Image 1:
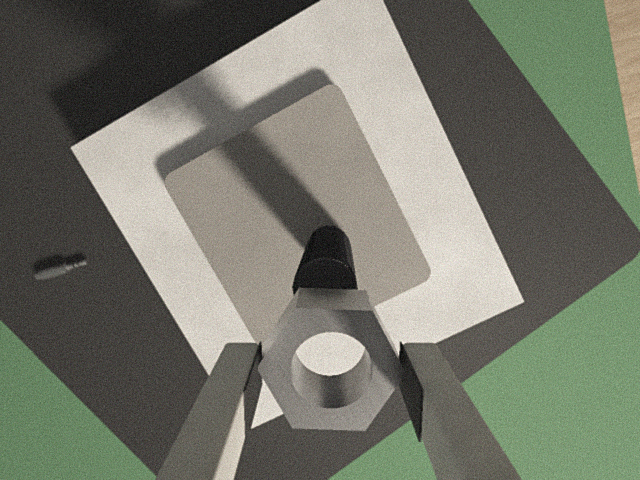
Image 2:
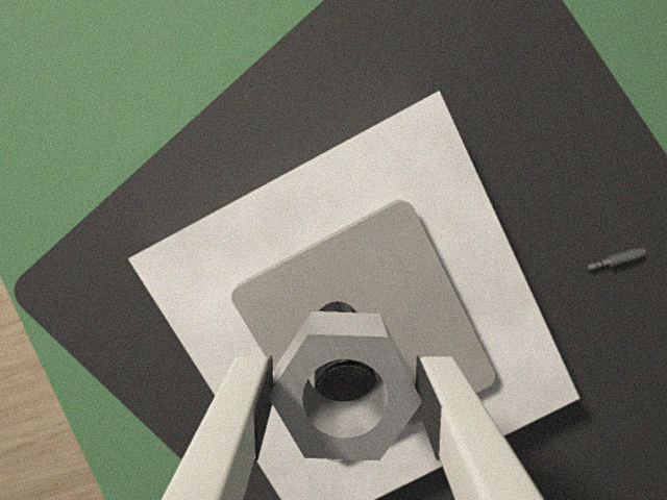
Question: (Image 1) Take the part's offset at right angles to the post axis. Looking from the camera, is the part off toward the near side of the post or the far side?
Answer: Far side
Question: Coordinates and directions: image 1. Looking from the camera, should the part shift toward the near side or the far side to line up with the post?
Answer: Near side
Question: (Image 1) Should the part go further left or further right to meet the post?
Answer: left
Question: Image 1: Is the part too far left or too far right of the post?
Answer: right
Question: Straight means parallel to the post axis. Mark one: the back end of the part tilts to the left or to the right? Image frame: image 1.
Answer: right
